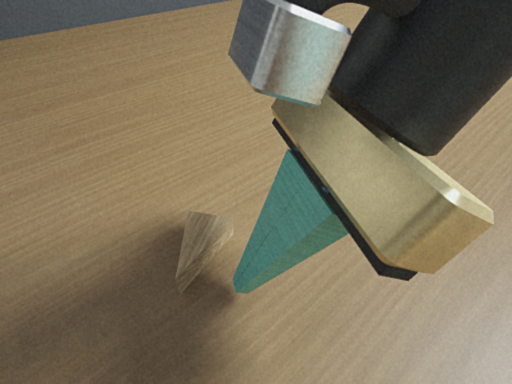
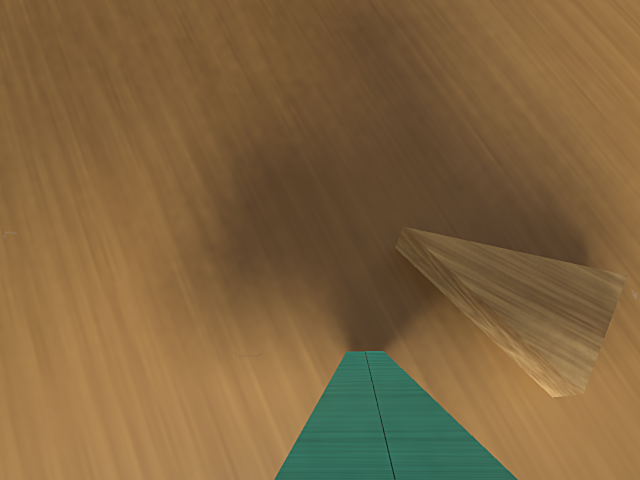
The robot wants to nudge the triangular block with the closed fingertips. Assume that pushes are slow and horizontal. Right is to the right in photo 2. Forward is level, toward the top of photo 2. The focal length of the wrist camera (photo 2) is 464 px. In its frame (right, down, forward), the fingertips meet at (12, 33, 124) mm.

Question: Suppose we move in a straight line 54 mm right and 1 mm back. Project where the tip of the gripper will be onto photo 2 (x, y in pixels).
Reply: (570, 368)

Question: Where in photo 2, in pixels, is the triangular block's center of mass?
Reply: (522, 302)

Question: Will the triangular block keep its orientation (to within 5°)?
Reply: No
